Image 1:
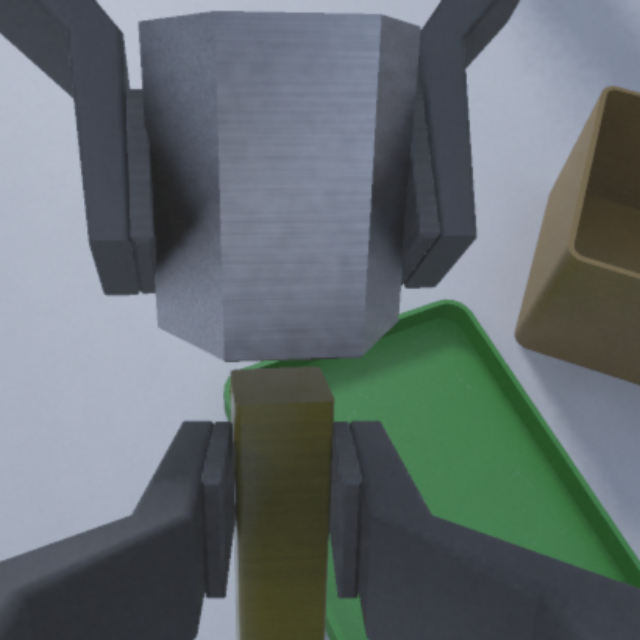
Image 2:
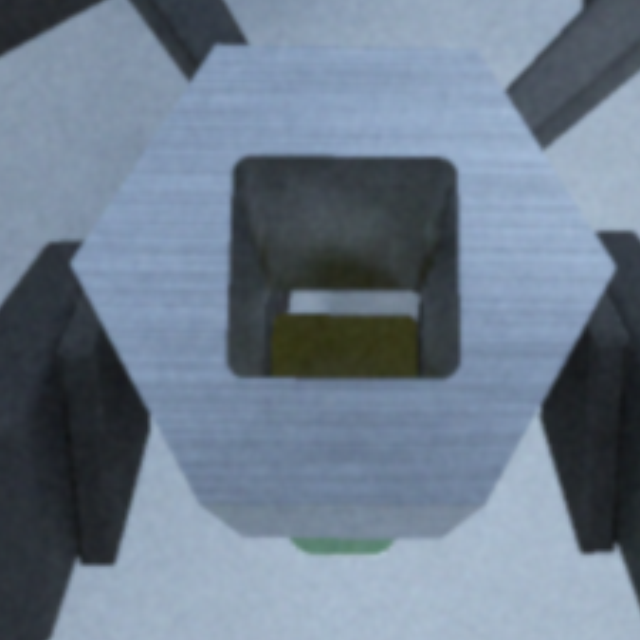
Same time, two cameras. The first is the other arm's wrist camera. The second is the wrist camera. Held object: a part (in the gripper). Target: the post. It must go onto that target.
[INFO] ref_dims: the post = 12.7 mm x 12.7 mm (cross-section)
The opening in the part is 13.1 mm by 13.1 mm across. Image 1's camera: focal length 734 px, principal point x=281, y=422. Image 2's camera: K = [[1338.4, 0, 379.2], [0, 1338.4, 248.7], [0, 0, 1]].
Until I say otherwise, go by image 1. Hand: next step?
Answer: It's lined up and straight, so guide it straight on.
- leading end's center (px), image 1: x=280, y=325
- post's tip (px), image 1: x=279, y=384
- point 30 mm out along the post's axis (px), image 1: x=281, y=142
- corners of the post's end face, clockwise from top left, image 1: x=229, y=369, x=319, y=366, x=335, y=401, x=234, y=405
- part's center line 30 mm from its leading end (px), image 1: x=282, y=65
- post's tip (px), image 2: x=344, y=384
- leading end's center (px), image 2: x=344, y=369
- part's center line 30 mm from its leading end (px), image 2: x=344, y=282
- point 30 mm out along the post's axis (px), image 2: x=344, y=310
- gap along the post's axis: 8.1 mm
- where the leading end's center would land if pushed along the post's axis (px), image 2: x=344, y=385
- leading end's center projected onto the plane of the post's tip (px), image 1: x=279, y=384
